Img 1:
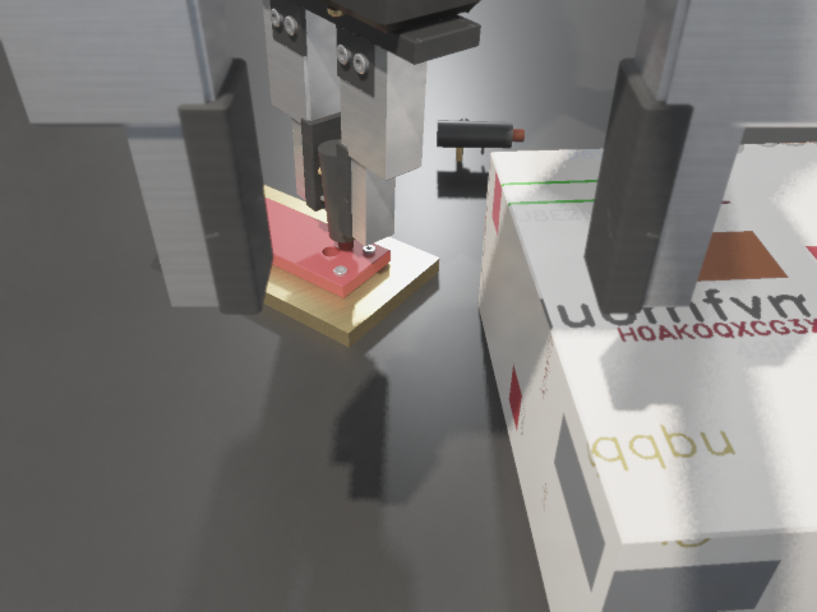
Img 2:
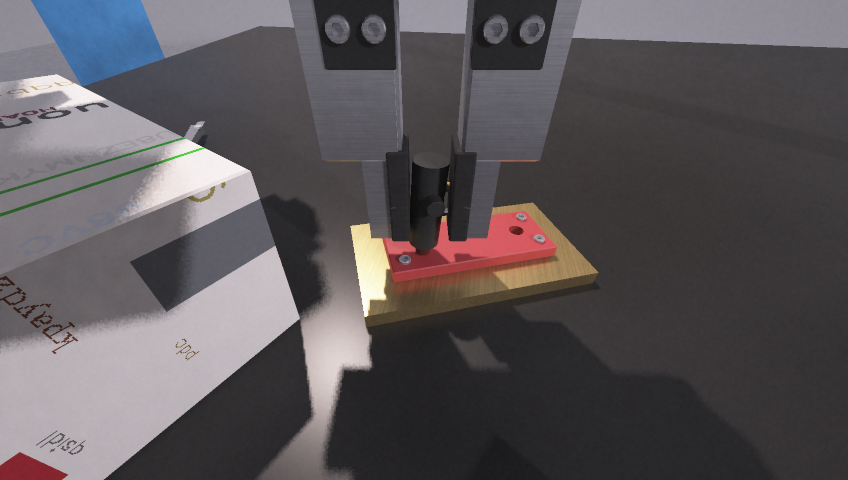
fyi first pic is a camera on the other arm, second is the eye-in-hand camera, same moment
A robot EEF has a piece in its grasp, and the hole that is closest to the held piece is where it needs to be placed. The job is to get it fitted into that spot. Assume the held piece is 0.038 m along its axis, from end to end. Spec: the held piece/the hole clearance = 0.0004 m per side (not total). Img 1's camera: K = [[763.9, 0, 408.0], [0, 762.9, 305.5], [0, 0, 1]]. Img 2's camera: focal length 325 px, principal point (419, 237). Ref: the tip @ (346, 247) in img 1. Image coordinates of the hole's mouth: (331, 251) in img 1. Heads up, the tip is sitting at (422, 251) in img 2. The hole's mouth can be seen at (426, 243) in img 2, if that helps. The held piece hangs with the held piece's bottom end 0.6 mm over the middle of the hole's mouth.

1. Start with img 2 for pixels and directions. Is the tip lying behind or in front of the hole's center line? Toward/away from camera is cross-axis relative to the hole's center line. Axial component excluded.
in front
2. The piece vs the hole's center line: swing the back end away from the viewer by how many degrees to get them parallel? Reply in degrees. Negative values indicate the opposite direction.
-1
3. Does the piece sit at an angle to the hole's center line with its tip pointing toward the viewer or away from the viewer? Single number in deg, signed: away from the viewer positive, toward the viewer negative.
-1
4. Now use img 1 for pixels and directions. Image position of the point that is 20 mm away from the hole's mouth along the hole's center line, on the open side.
(327, 202)
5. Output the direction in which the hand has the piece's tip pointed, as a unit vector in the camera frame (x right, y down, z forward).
[0.03, 0.79, 0.61]
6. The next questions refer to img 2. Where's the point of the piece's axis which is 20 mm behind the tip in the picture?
(426, 208)
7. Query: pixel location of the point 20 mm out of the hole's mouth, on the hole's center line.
(428, 201)
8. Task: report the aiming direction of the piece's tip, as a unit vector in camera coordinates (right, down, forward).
[-0.07, 0.78, 0.62]
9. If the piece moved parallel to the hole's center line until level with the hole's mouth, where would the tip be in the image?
(422, 252)
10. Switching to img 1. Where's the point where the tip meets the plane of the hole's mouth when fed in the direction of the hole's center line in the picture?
(346, 248)
